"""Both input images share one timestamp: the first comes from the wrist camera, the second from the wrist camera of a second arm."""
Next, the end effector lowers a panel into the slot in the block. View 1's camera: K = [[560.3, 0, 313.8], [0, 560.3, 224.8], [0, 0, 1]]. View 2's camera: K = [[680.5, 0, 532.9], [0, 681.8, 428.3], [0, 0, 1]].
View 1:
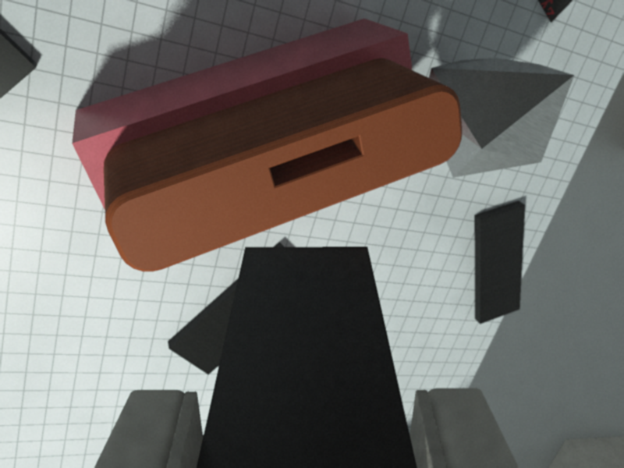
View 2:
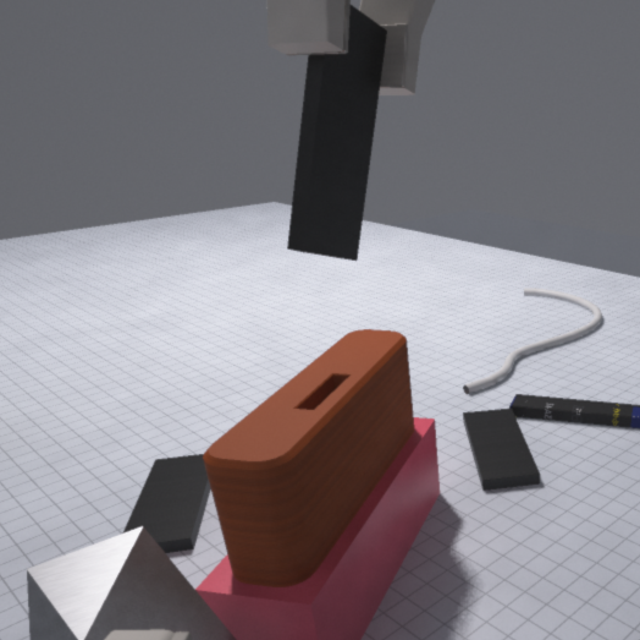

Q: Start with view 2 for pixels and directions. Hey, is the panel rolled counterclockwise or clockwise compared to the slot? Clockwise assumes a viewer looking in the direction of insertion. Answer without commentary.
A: Clockwise
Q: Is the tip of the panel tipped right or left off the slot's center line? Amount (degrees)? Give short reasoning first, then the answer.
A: Tip at [323, 255]
50 mm back along its center line: [342, 101]
If it were straight, that would be at [301, 93]
The difference has a component of 41.1 px right
At about 3.24 px/mm, that's 41.1 / 3.24 = 12.7 mm
Its back end leans asin(12.7 / 50) = 15° that way, so its tip points left
=> Left, 15°
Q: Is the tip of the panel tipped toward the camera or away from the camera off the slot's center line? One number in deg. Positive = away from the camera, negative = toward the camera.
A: -12
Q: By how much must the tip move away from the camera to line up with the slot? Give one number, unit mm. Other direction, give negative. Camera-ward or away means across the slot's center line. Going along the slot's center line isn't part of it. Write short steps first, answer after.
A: View 2: tip at [323, 255], slot at [323, 390]
View 1: tip at [306, 257], slot at [317, 161]
Let g be the gap along the axis, d the offset away from view 2's camera, and s the offset to the right in view 2
s ≈ 6.5 mm
In view 2 it looks 45.9 mm out along the axis: 0.92 g + 0.4 d - 0.01 s = 45.9
In view 1 it looks -17.7 mm across the axis (right is positive): -1.0 d - 0.02 s = -17.7
Solving: g = 42.3 mm, d = 17.6 mm
=> -17.6
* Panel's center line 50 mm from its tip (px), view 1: [306, 403]
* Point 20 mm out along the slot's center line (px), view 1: [341, 186]
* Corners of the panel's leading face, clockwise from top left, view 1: [245, 246], [367, 246], [366, 268], [246, 269]
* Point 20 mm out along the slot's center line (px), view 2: [315, 336]
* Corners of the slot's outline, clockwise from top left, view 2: [294, 408], [333, 373], [349, 374], [313, 409]
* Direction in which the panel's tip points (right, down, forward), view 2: [-0.19, 0.96, 0.21]
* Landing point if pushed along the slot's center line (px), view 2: [339, 369]
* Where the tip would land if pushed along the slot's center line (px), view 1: [262, 188]
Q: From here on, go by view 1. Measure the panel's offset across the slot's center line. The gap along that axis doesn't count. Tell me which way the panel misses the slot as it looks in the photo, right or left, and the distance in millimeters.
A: Left, 17.6 millimeters
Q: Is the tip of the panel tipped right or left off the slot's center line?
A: Right
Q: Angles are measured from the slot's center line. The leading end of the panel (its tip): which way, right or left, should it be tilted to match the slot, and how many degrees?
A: Left, 18°
